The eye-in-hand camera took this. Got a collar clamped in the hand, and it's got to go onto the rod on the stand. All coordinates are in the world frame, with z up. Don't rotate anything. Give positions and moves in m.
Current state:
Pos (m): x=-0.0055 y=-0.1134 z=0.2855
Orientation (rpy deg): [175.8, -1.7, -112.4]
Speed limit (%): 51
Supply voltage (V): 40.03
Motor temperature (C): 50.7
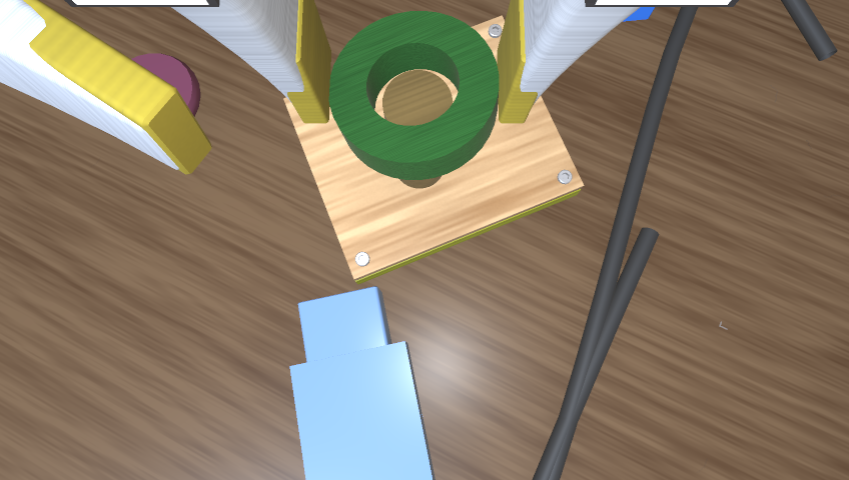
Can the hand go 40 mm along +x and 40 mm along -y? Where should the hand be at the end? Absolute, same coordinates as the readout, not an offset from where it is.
x=0.0345 y=-0.1534 z=0.2855
